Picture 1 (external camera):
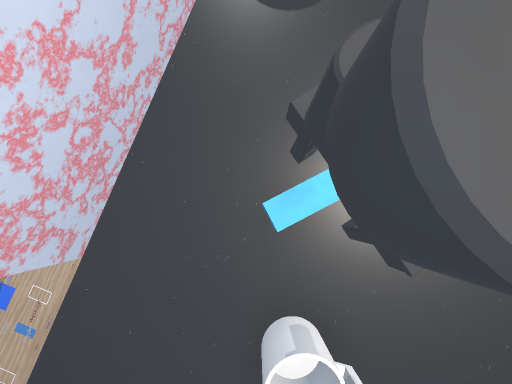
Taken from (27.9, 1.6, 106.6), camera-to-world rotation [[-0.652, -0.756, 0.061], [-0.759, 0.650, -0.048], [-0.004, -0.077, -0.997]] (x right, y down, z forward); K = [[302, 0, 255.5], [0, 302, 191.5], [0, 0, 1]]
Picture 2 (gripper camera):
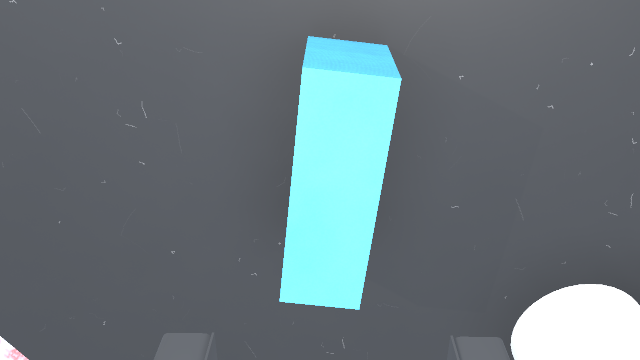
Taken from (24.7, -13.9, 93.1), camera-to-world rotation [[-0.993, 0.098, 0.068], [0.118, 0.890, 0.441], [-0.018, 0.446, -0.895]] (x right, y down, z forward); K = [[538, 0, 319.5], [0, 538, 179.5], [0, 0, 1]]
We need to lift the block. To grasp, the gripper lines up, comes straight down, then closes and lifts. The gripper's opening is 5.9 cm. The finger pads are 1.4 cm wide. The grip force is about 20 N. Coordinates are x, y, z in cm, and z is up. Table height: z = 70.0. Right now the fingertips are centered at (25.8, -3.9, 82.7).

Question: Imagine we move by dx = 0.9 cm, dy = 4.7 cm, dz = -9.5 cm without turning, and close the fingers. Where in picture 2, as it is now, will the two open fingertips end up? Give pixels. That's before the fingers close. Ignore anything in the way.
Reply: (258, 279) and (388, 281)

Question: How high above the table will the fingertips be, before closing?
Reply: 3.2 cm

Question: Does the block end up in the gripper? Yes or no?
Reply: Yes

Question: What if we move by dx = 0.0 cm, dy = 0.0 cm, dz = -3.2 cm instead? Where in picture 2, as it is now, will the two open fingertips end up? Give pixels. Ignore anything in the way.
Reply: (236, 277) and (427, 279)

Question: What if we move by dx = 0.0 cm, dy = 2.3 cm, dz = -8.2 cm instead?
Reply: (265, 248) and (409, 250)

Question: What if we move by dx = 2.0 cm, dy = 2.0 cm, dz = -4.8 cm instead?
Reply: (197, 300) and (363, 302)
